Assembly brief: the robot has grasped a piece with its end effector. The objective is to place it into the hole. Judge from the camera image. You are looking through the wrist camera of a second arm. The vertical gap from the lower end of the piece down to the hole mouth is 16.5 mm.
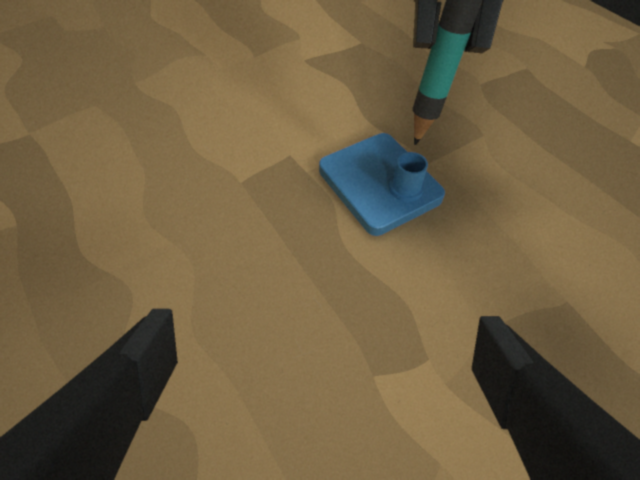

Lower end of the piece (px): (415, 144)
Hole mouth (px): (412, 162)
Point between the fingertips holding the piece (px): (450, 47)
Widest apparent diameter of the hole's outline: 27 px
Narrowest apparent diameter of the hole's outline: 19 px
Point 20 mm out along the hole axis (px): (418, 140)
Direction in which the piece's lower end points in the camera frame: [-0.11, 0.65, 0.75]
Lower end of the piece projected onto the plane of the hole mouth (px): (410, 162)
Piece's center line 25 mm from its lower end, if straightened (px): (423, 113)
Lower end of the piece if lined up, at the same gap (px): (417, 144)
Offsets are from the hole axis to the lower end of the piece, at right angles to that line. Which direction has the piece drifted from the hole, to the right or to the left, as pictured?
It has drifted to the left.
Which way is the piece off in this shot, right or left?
It's off to the left.
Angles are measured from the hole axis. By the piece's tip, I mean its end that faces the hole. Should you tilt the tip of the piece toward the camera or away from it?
away
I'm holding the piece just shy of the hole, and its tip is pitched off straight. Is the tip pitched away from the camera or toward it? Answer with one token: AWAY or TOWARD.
TOWARD
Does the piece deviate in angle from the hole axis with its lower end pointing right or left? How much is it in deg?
4° left
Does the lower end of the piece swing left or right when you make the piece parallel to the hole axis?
Right
